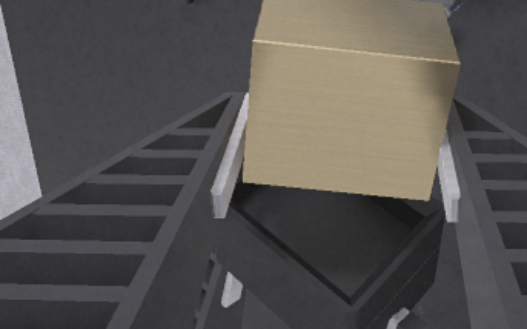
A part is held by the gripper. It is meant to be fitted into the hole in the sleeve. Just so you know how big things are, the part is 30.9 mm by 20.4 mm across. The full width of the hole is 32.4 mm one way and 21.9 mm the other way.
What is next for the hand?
Swing the part's back end 7.0° to the left and 11.4° toward the viewer, pivoting on its leading end. Roll it 40.4° clockwise, as seen from its back end. Move the part 2.6 mm to the left and 0.6 mm away from the viewer. Then slide it straight in.
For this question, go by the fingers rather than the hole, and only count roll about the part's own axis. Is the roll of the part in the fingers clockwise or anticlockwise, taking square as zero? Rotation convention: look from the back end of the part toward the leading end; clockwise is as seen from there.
anticlockwise
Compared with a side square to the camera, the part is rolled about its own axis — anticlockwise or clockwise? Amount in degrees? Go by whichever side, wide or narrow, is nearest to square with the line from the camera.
4.8° anticlockwise
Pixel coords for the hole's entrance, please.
(323, 198)
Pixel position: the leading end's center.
(336, 153)
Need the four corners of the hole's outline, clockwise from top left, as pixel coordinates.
(223, 187), (301, 124), (426, 210), (350, 291)
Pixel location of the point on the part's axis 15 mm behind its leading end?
(347, 82)
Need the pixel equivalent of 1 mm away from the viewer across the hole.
4.3
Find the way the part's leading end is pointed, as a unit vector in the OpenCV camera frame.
[-0.12, 0.89, 0.45]
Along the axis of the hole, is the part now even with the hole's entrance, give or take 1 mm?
no
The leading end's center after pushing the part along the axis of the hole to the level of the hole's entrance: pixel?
(336, 200)
